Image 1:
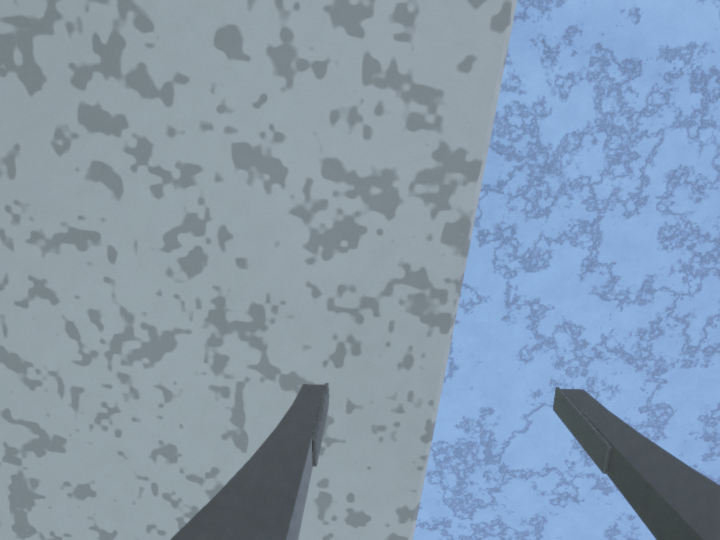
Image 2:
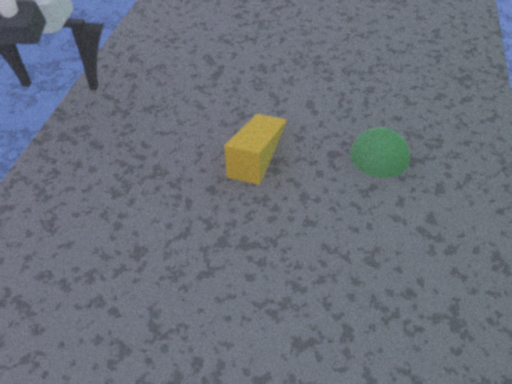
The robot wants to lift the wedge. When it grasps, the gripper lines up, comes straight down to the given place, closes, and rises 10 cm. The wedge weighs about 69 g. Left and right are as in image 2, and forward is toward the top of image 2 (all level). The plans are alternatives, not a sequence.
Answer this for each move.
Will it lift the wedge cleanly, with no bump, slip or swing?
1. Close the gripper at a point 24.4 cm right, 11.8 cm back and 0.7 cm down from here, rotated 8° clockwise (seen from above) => No
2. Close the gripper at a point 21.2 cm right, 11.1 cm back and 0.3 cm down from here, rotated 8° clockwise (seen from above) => Yes
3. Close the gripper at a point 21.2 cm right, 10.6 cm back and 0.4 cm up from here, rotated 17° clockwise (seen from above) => Yes
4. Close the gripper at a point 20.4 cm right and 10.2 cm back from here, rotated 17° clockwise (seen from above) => Yes
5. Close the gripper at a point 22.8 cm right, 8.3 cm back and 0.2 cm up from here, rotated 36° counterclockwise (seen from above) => No
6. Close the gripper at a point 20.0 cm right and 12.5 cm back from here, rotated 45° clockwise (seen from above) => No
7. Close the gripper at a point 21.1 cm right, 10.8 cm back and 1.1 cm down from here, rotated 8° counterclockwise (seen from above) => Yes
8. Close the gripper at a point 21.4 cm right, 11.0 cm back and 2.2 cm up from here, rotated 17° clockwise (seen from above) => No
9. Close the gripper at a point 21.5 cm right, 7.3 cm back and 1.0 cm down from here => Yes
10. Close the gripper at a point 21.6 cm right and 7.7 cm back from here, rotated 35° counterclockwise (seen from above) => No
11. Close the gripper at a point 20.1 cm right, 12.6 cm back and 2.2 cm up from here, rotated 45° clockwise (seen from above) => No
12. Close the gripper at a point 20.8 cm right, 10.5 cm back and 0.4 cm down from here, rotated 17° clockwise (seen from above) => Yes
